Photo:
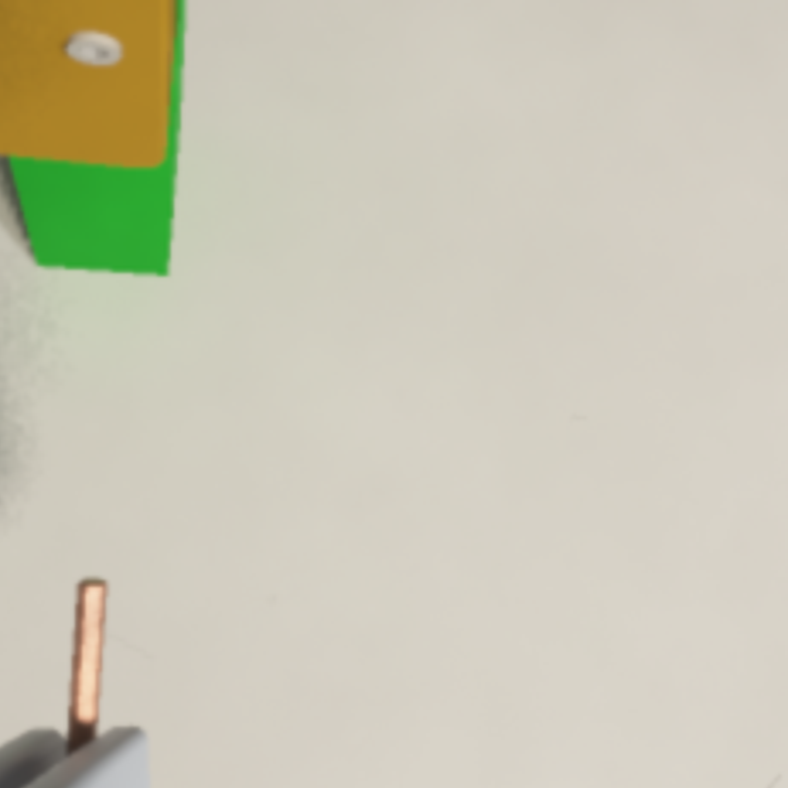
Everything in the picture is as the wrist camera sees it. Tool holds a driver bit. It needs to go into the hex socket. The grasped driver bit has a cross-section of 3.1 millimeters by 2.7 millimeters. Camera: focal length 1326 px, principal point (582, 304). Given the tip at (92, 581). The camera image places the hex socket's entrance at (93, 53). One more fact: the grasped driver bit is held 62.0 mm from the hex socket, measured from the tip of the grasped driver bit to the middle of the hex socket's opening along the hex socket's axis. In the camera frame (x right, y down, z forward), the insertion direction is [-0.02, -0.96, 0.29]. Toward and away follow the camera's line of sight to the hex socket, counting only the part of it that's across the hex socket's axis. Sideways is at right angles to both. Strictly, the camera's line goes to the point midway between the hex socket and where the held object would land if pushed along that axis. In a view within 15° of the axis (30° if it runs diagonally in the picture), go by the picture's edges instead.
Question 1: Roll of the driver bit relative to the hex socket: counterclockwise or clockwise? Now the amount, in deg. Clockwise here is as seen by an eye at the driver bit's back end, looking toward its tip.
Unclear from this view: somewhere between 2 degrees counterclockwise and 54 degrees counterclockwise. A closer look or another angle would help.
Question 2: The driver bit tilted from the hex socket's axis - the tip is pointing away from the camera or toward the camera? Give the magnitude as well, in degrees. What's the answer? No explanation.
toward, 22 degrees
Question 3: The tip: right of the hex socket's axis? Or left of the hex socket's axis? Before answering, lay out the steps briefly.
Tip at (92, 581), hex socket at (93, 53)
Gap along the axis ≈ 62.0 mm
Pushed straight in, it lands at (139, 58)
Its miss has a component of 46.2 px right
Scale that way ≈ 8.89 px/mm
Offset = 46.2 / 8.89 = 5.2 mm
Final answer: right
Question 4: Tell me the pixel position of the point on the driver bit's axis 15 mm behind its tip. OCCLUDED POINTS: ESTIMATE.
(83, 717)
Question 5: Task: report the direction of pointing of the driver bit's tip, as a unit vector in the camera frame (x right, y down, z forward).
[0.09, -0.99, -0.07]
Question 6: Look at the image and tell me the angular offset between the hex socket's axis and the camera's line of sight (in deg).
64 degrees
